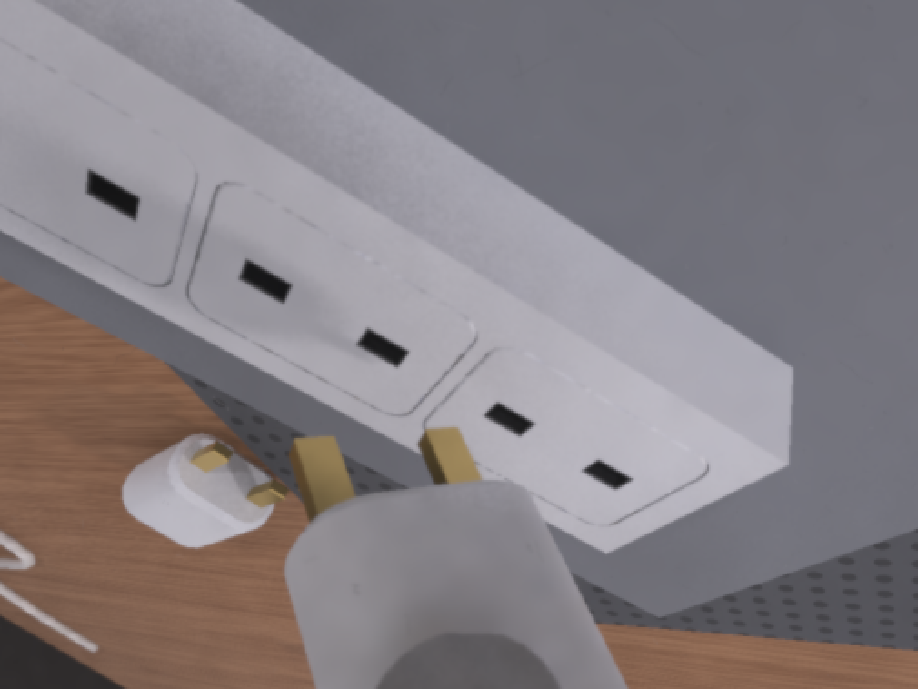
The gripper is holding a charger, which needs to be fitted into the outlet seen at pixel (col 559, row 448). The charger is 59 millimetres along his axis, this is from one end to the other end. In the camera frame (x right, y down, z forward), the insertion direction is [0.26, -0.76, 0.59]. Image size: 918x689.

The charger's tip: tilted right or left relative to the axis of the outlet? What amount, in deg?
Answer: 38° left

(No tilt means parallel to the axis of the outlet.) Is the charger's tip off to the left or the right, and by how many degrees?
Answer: The left, 38°

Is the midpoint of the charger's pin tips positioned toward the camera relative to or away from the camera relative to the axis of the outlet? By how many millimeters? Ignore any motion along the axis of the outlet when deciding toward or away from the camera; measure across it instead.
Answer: 8.9 mm toward

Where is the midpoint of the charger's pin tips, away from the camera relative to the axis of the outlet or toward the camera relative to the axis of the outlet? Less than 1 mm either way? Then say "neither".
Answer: Toward

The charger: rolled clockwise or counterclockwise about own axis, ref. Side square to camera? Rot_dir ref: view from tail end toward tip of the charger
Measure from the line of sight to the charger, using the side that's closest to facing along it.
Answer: Clockwise

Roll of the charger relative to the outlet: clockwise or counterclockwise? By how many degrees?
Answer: 4° counterclockwise

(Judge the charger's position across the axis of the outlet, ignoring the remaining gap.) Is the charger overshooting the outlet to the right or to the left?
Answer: left

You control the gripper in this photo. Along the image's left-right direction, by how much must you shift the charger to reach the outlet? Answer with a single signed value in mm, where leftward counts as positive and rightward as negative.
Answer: -30.2 mm
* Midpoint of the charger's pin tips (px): (376,437)
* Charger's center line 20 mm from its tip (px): (418,543)
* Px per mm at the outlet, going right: 5.4
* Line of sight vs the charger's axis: 57°
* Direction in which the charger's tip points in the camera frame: [-0.39, -0.76, 0.52]
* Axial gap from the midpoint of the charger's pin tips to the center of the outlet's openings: 16.2 mm
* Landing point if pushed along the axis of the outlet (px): (409,364)
